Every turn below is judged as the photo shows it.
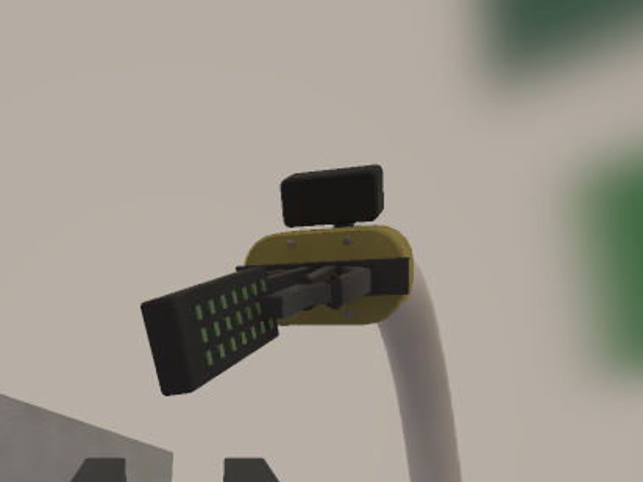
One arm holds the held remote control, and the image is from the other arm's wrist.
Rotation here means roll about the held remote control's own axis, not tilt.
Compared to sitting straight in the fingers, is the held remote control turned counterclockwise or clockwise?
counterclockwise
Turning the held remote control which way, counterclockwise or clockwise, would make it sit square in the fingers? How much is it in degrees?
clockwise, 9°
